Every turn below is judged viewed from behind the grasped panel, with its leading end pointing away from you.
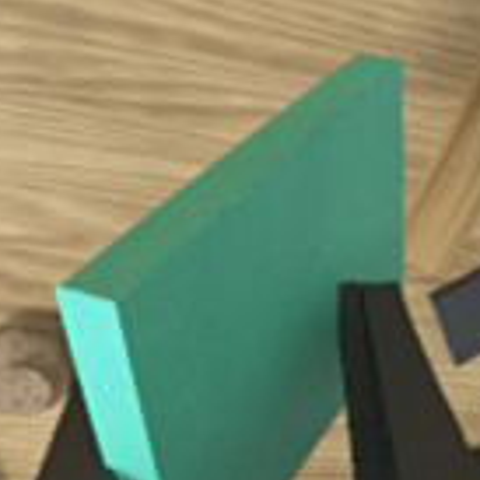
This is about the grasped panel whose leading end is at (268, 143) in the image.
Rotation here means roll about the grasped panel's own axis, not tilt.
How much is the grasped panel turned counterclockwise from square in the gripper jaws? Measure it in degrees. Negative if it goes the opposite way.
32

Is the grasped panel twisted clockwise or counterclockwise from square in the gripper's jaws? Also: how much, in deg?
Counterclockwise, 32°
